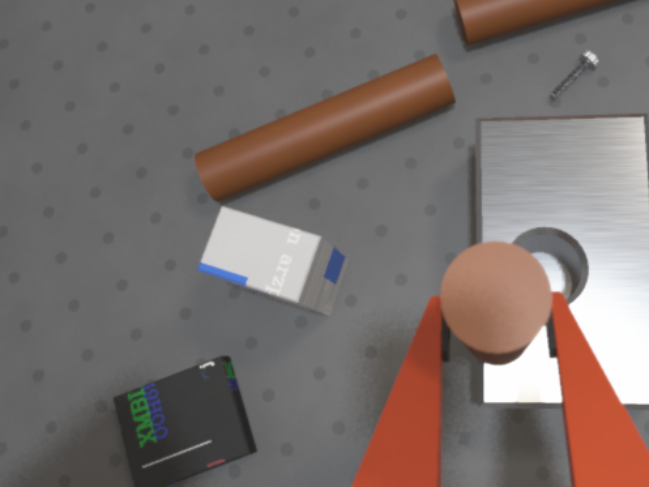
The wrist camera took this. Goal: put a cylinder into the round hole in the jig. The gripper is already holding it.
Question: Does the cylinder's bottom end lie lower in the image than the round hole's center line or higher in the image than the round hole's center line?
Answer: Lower
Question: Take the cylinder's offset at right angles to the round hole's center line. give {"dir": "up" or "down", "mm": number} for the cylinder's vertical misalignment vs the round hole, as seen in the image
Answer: {"dir": "down", "mm": 18.8}
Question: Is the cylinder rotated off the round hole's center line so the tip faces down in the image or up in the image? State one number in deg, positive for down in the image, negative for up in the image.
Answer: 0
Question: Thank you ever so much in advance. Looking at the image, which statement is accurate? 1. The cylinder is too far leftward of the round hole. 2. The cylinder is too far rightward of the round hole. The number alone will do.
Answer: 1
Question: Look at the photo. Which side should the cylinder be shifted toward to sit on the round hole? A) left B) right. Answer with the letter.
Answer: B
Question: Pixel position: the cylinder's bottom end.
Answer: (497, 332)
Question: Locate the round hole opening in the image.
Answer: (545, 268)
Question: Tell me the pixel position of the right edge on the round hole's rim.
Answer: (582, 267)
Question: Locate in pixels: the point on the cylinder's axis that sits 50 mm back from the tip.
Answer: (496, 317)
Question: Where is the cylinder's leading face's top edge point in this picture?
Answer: (496, 299)
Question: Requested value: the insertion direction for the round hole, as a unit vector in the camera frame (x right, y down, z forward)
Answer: [0.11, 0.25, 0.96]
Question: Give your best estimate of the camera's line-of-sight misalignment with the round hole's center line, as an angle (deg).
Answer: 9°
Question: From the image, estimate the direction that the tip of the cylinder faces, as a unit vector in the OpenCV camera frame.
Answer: [0.11, 0.25, 0.96]
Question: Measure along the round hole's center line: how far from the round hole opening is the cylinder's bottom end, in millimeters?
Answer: Unclear from nearly end-on: probably 0 to 20 mm. A side view would help.
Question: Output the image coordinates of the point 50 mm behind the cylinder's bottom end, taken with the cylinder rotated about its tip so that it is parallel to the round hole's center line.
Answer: (496, 317)
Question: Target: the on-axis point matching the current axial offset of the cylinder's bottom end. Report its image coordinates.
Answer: (546, 267)
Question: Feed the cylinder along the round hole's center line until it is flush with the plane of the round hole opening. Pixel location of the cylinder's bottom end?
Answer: (497, 332)
